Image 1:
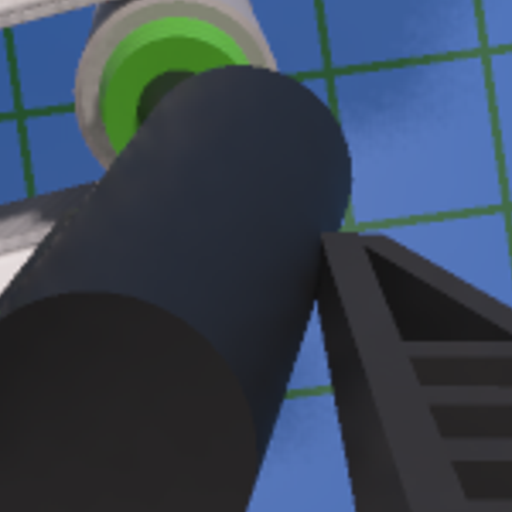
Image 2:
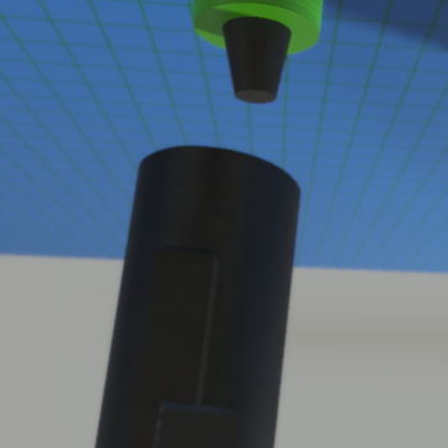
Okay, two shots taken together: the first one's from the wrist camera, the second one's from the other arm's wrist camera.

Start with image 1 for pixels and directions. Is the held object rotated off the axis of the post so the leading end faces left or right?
Right

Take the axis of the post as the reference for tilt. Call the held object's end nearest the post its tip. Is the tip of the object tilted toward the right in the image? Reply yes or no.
yes
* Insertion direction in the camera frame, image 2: [0.03, -1.00, 0.01]

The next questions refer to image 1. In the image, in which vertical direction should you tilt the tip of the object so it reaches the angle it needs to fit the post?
Down

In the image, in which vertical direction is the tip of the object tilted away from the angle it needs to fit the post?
Up
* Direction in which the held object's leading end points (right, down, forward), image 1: [0.13, -0.10, 0.99]
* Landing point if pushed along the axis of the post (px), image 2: [223, 108]
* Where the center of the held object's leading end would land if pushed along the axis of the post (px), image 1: [240, 155]
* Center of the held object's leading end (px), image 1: [243, 171]

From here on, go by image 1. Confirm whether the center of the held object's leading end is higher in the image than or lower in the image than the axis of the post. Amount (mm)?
Lower, 2.3 mm

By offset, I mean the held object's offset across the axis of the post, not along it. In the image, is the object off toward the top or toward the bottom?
Bottom
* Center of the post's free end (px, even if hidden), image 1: [179, 121]
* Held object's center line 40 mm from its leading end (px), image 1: [119, 407]
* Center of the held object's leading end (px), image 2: [221, 180]
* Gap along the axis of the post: 6.3 mm
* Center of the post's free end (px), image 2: [255, 96]
